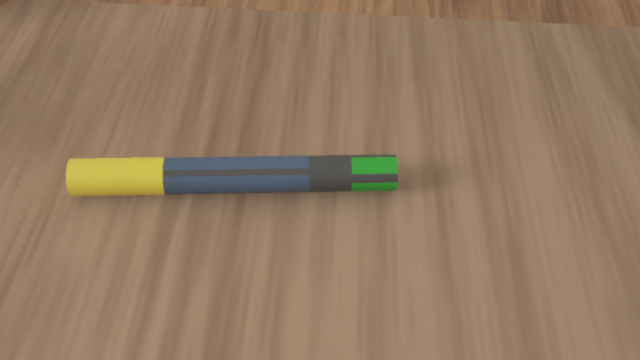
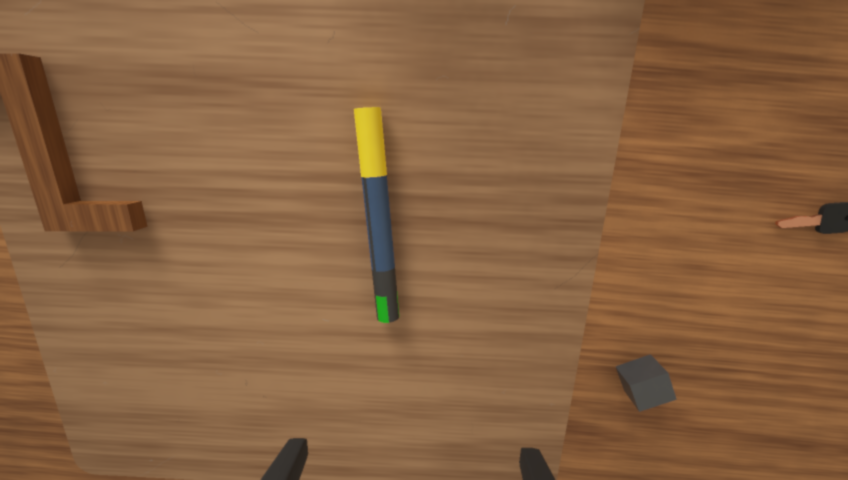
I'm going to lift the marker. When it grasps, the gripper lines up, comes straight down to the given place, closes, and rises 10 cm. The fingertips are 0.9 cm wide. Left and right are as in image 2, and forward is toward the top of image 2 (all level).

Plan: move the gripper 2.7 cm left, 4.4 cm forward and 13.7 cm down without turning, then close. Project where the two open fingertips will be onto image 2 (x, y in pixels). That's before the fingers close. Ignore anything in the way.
(329, 219) and (436, 222)

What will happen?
It's held firmly, and lifts cleanly.

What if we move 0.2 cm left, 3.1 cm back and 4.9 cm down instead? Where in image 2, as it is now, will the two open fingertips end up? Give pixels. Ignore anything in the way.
(343, 412) and (487, 418)
